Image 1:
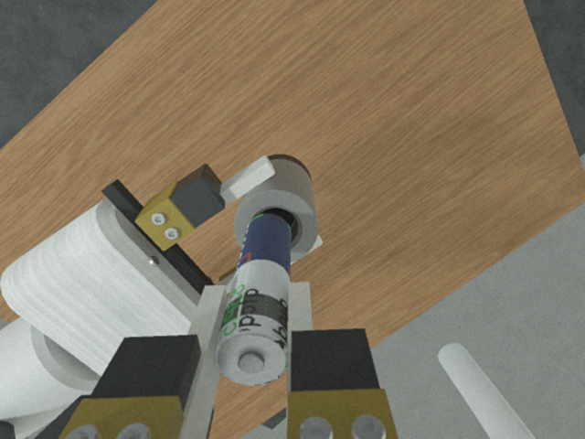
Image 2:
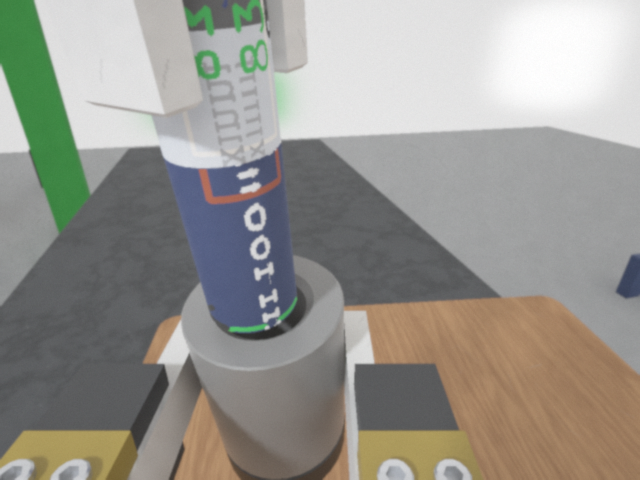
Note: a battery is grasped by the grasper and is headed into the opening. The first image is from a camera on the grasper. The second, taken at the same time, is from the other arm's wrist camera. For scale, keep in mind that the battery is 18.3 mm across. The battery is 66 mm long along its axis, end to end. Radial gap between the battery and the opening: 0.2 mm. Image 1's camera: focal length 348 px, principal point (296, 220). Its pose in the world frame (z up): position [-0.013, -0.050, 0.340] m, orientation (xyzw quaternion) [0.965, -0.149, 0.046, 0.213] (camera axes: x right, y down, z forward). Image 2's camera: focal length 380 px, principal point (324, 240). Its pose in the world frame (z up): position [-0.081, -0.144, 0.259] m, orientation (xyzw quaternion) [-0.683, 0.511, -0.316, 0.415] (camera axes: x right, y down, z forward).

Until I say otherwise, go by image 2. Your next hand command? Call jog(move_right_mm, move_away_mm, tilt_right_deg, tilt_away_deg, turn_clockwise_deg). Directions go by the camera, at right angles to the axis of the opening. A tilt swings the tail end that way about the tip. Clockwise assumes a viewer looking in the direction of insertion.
jog(2.0, 2.1, 0, 0, 0)
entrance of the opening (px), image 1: (276, 229)
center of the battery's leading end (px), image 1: (268, 233)
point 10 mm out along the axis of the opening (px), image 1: (274, 241)
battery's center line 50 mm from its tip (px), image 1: (257, 317)
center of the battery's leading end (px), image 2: (253, 300)
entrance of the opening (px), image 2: (263, 301)
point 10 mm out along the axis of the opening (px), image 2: (257, 265)
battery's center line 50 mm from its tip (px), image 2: (201, 31)
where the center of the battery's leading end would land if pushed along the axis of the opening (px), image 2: (255, 309)
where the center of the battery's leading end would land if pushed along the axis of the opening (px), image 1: (268, 230)
